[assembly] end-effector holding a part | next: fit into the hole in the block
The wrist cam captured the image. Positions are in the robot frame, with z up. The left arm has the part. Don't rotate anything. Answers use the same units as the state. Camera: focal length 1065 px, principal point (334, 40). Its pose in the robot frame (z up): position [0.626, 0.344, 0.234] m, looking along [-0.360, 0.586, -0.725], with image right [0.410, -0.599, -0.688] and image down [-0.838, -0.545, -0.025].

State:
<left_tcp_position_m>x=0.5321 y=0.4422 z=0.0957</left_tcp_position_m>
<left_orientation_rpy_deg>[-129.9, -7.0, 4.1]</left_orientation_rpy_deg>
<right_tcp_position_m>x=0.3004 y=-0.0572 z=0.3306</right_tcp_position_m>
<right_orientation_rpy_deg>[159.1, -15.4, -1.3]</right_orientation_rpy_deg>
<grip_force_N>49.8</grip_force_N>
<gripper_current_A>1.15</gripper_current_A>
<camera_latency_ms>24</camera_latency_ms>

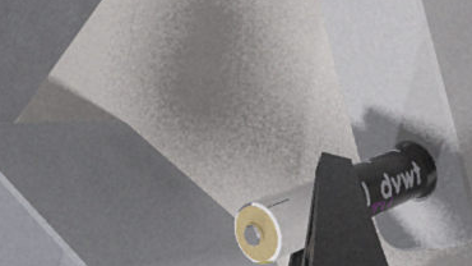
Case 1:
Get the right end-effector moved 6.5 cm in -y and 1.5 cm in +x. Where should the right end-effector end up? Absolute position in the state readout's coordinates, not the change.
x=0.3154 y=-0.1222 z=0.3306
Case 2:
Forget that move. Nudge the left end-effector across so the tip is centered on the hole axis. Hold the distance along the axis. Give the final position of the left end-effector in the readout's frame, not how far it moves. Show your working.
Now at x=0.5321 y=0.4422 z=0.0957
Move by x=0.0000 y=-0.0002 z=0.0000
x: 0.5321 + 0.0000 = 0.5321
y: 0.4422 - 0.0002 = 0.4420
z: 0.0957 + 0.0000 = 0.0957
Final answer: x=0.5321 y=0.4420 z=0.0957
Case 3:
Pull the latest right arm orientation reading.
[159.1, -15.4, -1.3]
